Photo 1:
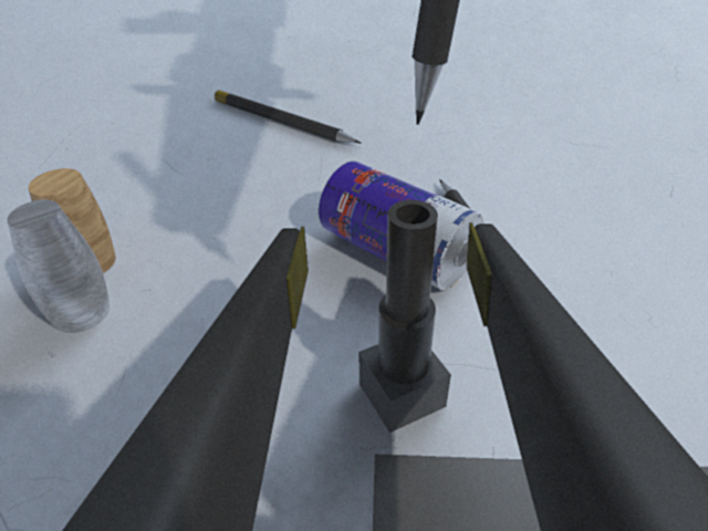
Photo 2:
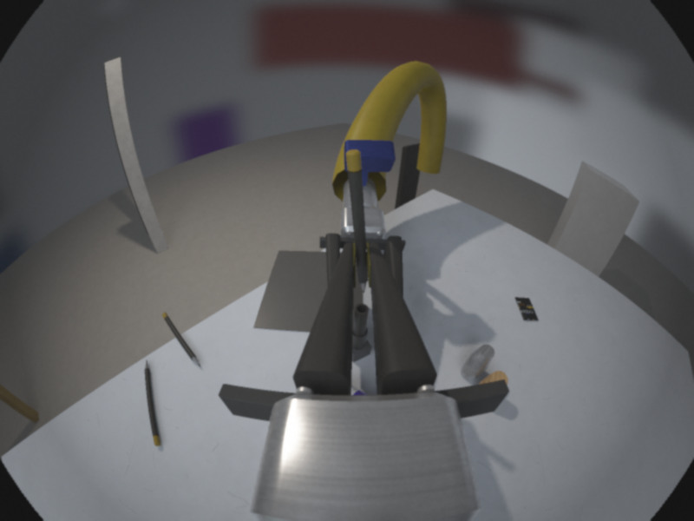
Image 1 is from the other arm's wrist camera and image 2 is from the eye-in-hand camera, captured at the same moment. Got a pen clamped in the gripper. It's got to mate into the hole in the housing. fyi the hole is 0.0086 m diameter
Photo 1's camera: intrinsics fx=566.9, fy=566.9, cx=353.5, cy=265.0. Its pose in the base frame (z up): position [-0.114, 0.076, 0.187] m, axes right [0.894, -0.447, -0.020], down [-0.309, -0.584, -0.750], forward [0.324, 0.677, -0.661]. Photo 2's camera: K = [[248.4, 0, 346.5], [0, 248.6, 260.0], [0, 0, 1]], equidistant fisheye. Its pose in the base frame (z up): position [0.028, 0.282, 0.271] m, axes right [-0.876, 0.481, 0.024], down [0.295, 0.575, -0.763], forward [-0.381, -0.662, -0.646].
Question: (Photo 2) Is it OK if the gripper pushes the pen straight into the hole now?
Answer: Not yet. Tilt the pen's back end 6° to the right and 3° away from the viewer, pivoting on its lower end. Move the pen 2.2 mm away from the viewer. Then push it straight in.

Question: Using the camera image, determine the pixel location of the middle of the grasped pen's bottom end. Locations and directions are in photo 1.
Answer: [417, 124]

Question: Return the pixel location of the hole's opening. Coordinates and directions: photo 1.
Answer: [412, 213]

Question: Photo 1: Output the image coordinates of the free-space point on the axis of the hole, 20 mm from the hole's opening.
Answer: [417, 141]

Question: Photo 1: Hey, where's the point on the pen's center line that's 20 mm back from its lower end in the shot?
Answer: [434, 32]

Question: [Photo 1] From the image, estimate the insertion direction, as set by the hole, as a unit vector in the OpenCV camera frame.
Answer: [0.02, 0.75, 0.66]

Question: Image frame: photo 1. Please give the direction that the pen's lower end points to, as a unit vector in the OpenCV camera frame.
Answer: [-0.10, 0.76, 0.64]

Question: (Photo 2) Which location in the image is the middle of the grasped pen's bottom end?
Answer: [363, 292]

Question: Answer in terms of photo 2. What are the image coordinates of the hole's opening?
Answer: [361, 308]

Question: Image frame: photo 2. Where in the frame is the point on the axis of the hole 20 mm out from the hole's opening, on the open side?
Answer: [363, 293]

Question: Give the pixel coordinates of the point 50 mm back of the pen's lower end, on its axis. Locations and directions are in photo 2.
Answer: [360, 242]

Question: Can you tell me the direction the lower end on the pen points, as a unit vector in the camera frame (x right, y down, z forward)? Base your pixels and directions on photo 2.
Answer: [0.09, 0.74, 0.67]

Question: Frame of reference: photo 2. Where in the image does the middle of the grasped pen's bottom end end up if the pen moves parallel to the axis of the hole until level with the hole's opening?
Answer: [361, 310]

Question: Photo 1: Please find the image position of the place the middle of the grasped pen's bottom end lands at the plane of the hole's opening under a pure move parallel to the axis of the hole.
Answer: [412, 208]
